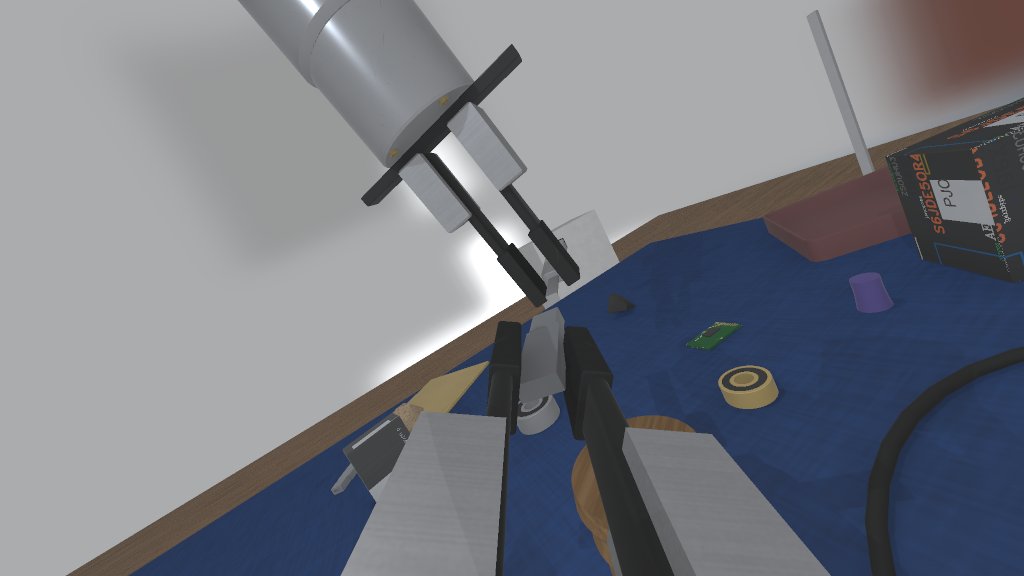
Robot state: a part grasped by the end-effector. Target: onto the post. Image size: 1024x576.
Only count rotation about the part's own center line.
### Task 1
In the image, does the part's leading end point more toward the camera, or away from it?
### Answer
away
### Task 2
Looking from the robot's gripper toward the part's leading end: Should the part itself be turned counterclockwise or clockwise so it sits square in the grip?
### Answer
clockwise
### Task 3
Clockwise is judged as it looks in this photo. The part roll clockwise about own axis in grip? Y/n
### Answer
no
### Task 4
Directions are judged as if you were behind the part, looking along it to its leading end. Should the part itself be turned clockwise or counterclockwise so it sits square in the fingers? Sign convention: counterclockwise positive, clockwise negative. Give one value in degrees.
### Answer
-31.0
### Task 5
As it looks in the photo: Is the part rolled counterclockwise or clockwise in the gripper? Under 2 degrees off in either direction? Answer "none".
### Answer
counterclockwise
